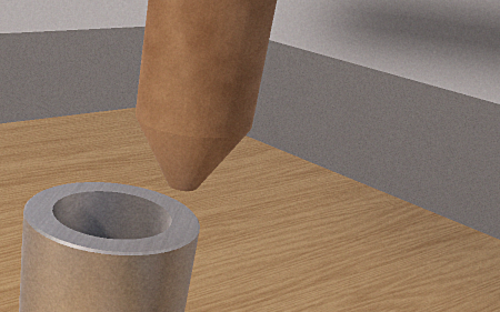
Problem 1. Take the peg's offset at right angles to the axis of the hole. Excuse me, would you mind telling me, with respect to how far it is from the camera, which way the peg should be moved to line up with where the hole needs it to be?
Farther from the camera
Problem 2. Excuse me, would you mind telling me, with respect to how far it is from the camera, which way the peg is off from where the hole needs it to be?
Too near the camera
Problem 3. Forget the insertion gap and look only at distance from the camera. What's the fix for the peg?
Move it away from the camera.
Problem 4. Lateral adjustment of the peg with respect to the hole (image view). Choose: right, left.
Left
